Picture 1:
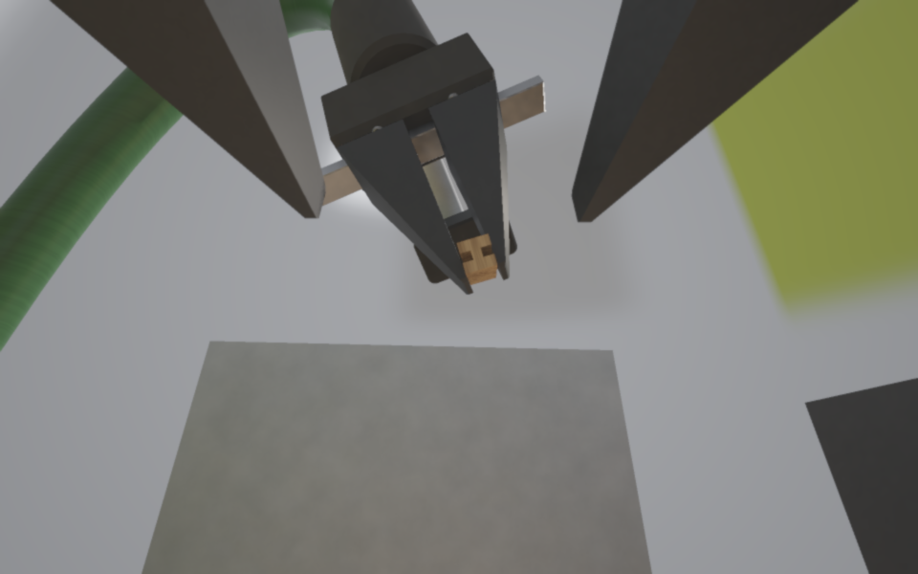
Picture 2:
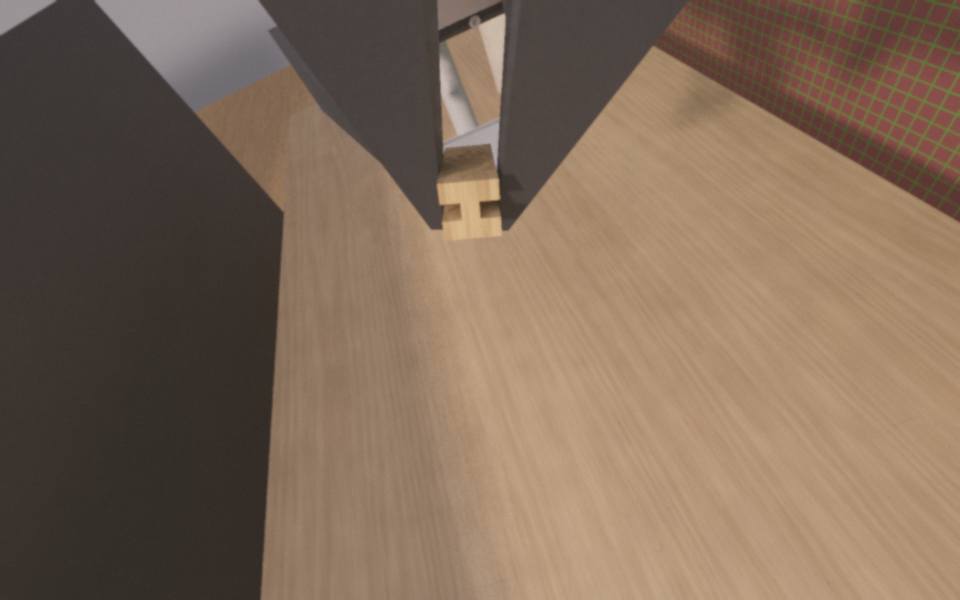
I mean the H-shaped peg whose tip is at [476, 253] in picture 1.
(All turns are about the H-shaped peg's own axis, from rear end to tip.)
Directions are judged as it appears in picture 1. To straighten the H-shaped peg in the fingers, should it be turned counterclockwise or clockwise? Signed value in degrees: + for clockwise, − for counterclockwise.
-6

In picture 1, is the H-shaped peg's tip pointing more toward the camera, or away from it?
toward
